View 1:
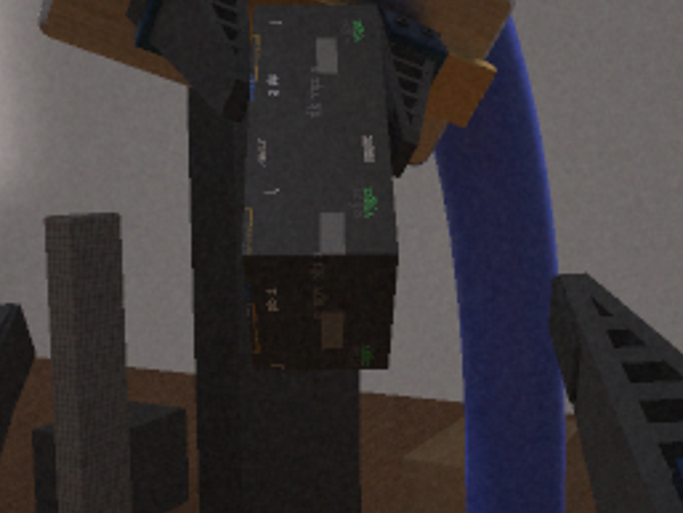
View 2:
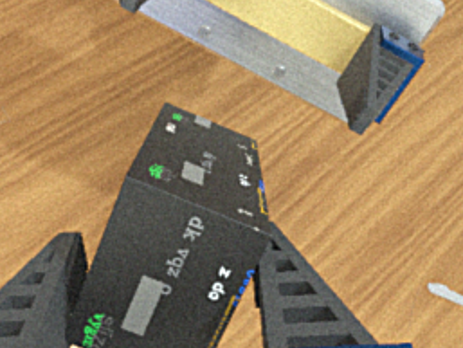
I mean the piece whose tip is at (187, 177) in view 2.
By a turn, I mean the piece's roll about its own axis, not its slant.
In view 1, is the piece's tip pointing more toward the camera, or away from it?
Toward
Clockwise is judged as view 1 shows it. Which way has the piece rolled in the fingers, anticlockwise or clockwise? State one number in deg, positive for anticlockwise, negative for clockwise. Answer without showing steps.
+26.3
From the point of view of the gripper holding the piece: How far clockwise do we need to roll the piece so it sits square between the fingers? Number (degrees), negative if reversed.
-26.3
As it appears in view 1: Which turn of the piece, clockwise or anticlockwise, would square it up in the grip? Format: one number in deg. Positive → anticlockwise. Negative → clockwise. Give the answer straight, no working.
-26.3
